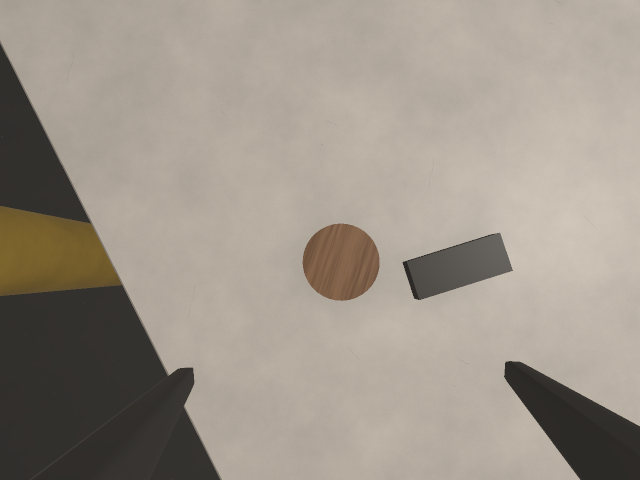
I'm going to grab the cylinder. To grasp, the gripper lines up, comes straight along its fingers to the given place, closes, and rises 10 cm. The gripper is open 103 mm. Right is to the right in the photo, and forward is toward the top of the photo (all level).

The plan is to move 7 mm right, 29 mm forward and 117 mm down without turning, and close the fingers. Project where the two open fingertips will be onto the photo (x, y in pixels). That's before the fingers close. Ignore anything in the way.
[263, 278] and [426, 275]

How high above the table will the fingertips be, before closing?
70 mm

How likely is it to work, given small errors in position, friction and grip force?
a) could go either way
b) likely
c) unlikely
c
